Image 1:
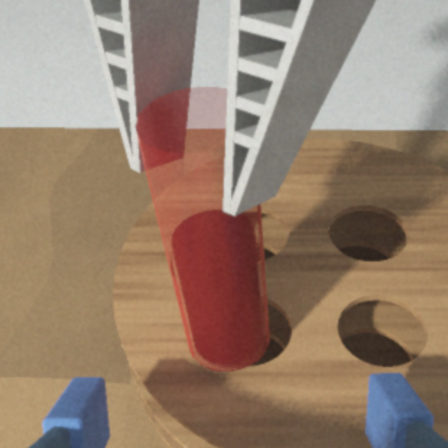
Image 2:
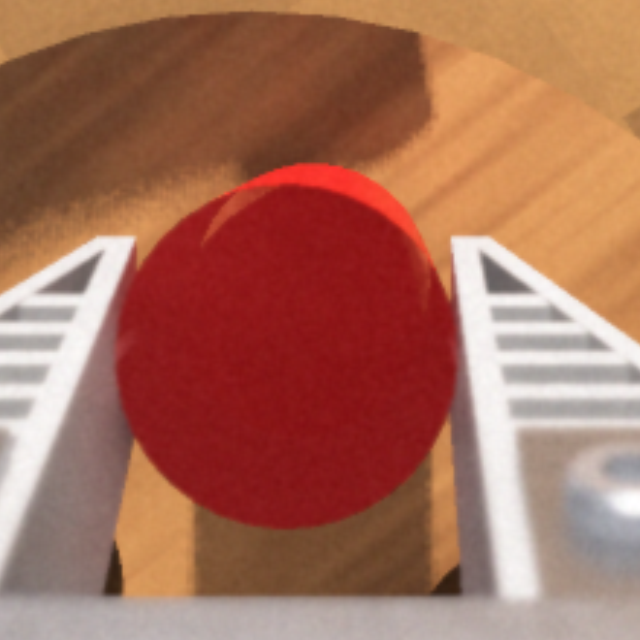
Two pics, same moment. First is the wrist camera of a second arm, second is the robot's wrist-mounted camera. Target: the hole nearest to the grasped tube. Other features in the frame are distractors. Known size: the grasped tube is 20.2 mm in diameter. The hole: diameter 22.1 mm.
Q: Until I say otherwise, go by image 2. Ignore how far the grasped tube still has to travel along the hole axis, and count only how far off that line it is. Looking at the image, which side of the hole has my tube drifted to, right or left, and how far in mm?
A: Right, 1 mm
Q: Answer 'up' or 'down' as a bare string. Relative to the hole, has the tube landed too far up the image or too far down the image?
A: up
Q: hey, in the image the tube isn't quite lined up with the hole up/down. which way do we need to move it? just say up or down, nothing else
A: down
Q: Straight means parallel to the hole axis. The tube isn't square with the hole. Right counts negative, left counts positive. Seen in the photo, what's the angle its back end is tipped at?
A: -5°
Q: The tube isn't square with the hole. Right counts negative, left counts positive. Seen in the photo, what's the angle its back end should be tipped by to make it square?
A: 5°
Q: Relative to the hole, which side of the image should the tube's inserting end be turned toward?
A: Right
